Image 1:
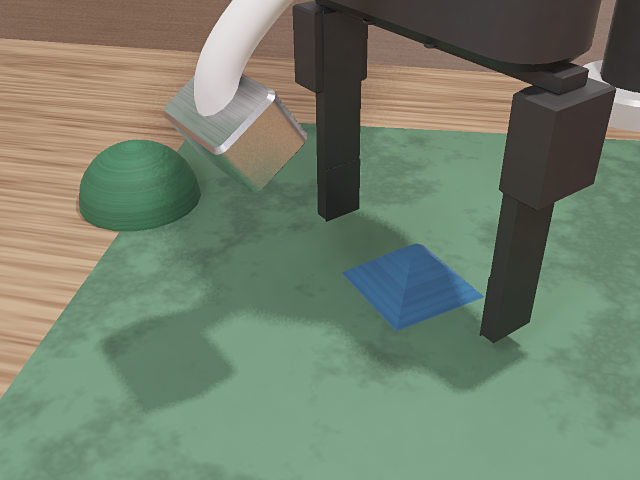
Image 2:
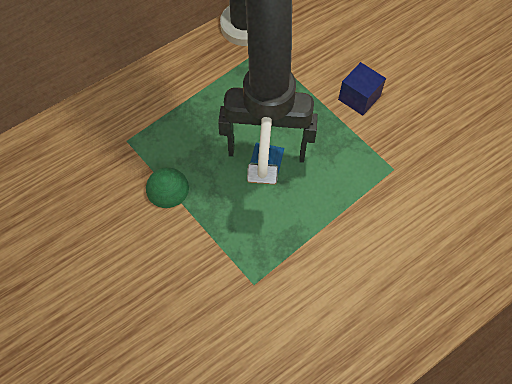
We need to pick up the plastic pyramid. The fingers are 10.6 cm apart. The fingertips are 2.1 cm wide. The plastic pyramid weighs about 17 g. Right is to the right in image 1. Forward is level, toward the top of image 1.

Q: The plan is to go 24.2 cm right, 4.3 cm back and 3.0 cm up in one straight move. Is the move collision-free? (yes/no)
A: no
